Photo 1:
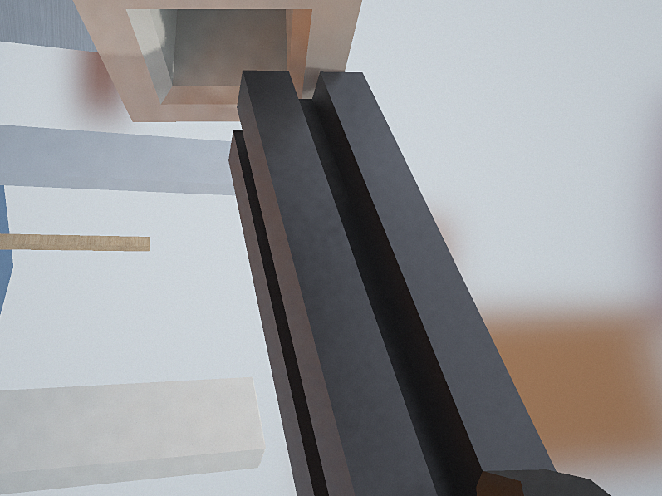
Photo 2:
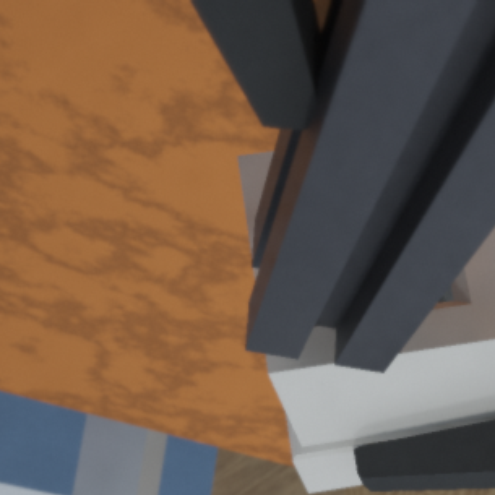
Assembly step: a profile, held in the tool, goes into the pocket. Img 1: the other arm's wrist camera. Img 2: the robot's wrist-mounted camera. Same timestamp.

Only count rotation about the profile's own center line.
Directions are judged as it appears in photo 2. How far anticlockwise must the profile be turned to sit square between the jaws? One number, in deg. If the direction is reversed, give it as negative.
1
